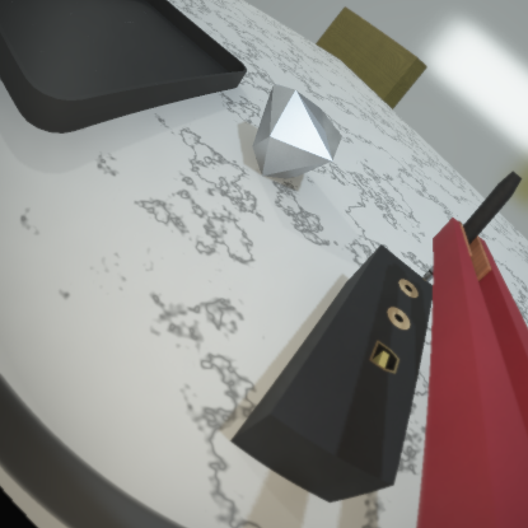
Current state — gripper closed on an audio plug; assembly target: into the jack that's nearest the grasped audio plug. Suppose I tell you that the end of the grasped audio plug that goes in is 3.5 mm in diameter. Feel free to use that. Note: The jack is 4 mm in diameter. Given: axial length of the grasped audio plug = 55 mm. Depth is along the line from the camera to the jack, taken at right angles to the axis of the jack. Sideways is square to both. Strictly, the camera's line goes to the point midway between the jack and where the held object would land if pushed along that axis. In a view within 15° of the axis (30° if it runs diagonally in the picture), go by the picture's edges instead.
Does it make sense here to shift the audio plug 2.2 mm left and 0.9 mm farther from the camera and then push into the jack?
Yes. It's already straight, so go ahead.
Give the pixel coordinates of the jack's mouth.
(408, 288)
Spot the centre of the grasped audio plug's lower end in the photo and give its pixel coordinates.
(425, 279)
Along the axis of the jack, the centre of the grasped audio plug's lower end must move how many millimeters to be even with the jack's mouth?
8.7 mm
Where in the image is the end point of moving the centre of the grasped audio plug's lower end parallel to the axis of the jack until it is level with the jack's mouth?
(411, 292)
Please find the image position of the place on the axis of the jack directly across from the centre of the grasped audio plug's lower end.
(422, 275)
